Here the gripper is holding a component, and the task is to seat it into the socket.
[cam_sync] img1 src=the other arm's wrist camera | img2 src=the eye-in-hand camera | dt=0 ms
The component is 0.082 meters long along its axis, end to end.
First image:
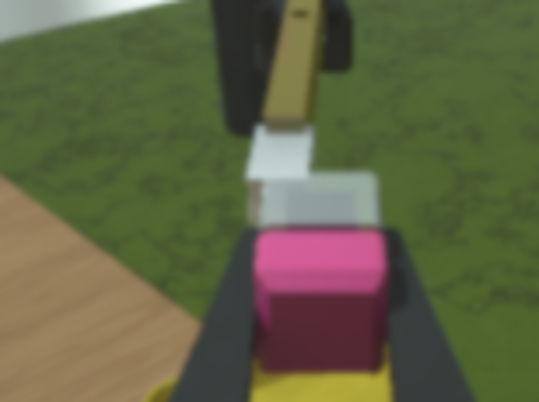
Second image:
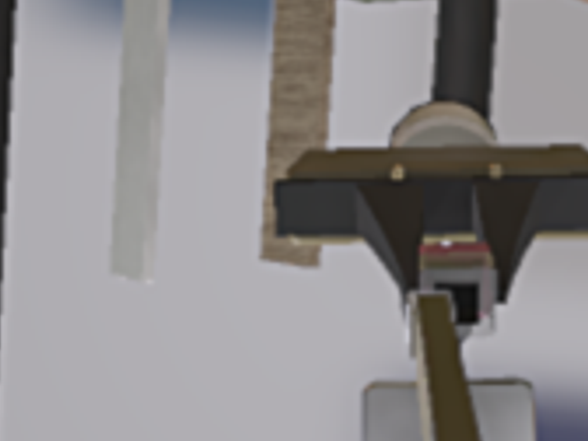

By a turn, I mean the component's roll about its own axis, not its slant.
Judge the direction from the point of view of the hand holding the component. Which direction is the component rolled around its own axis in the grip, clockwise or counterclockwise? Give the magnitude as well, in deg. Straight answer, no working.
0 degrees
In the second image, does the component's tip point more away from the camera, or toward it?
Away
